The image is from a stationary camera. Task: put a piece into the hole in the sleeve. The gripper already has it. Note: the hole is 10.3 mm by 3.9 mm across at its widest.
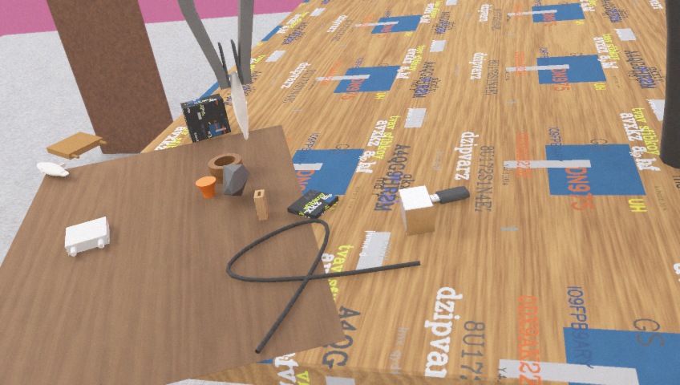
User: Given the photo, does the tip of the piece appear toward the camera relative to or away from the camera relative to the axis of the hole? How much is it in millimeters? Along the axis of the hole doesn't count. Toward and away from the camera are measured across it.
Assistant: Hard to tell from this view: somewhere between 4 mm away and 14 mm away. I'd look again from closer, or from another side.

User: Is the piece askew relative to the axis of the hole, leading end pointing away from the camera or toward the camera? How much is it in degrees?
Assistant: Away, 2°

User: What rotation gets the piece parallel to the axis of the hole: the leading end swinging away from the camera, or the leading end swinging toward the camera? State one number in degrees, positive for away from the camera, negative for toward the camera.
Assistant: -2

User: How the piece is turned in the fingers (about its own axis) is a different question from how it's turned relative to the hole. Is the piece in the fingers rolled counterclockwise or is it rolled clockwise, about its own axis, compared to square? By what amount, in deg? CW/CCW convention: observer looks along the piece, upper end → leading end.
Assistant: Can't tell exactly from this view: probably between 49° clockwise and 4° counterclockwise. I'd look again from closer, or from another side.

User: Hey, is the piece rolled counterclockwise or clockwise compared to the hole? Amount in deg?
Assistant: Unclear from this view: probably between 29° clockwise and 24° counterclockwise. I'd look again from closer, or from another side.

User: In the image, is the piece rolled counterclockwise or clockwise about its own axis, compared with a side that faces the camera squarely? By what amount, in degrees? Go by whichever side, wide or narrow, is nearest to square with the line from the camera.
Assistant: Hard to tell from this view: somewhere between 40° clockwise and 13° counterclockwise. A closer look or another angle would help.

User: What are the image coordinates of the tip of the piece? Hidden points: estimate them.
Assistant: x=246, y=138

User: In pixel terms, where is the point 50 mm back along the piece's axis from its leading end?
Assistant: x=237, y=93

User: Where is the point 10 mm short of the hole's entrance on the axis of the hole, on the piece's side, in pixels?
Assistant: x=257, y=185

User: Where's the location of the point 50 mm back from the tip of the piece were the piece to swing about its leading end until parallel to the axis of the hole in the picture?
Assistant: x=236, y=93

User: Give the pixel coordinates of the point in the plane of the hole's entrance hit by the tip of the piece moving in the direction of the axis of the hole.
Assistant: x=259, y=191
